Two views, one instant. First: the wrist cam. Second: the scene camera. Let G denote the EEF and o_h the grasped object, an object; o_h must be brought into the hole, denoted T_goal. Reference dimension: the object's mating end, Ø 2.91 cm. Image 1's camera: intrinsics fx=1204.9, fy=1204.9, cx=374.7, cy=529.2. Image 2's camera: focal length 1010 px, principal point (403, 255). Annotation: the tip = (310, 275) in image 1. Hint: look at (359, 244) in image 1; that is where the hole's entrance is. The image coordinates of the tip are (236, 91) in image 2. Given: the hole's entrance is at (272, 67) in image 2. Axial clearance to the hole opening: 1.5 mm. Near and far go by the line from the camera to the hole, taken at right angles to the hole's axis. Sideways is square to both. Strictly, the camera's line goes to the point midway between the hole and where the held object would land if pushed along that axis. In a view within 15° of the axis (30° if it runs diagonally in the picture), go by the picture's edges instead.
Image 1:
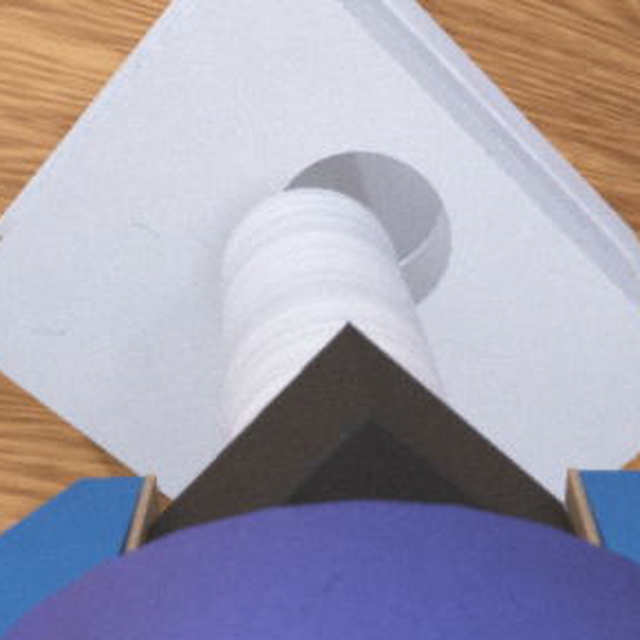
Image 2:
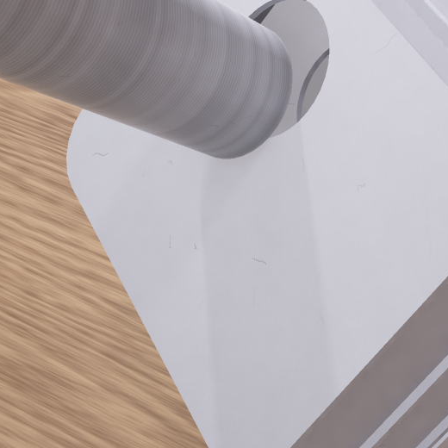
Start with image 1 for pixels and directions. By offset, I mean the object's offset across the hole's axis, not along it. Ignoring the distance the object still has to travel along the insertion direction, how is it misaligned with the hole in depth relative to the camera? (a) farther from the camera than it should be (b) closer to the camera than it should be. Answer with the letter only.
a
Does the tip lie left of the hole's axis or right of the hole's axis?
Left
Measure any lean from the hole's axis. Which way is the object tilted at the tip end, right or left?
Left
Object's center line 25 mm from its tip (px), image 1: (321, 337)
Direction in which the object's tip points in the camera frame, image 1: [-0.11, -0.54, 0.83]
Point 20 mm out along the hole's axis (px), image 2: (200, 34)
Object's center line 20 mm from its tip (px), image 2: (169, 59)
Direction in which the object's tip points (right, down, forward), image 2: [0.50, 0.16, 0.85]
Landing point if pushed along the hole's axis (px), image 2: (241, 93)
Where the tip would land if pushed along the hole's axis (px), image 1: (310, 272)
